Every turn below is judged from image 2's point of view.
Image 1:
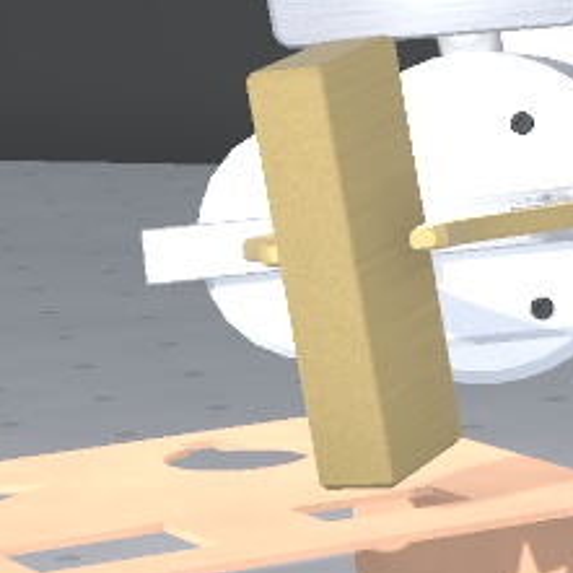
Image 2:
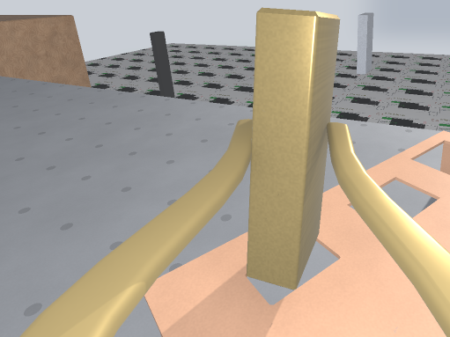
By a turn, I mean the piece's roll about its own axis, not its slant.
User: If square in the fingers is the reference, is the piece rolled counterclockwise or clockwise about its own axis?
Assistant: clockwise
